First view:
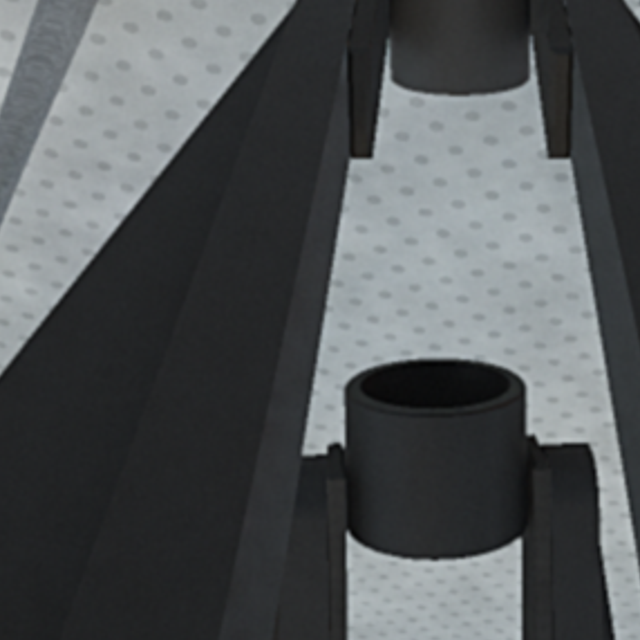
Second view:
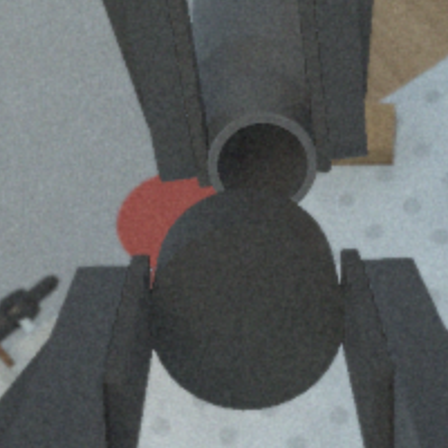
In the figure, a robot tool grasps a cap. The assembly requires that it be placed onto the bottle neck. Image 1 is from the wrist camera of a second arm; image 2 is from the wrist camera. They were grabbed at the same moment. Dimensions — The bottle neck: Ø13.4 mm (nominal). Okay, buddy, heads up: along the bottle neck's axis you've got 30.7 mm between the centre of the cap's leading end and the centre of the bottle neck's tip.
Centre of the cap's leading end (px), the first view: x=435, y=383

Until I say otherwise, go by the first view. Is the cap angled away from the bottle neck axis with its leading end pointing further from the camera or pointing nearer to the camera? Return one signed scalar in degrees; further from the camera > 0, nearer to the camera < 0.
8

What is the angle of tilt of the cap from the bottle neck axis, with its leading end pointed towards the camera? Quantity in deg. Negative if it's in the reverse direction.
-8
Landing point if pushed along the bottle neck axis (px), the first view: x=433, y=80

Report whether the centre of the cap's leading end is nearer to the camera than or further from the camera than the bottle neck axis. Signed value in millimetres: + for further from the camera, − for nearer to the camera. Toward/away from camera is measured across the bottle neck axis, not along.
0
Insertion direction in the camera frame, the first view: [0.00, -0.98, -0.18]
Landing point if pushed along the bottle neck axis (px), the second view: x=241, y=165
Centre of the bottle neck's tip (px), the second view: x=262, y=166
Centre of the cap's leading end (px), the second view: x=245, y=274
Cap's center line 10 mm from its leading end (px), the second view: x=246, y=306
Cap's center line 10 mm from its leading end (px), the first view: x=436, y=483
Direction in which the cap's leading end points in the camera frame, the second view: [-0.01, -0.32, 0.95]
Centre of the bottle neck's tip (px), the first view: x=460, y=79
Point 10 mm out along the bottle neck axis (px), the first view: x=460, y=180
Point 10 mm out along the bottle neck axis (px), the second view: x=265, y=197
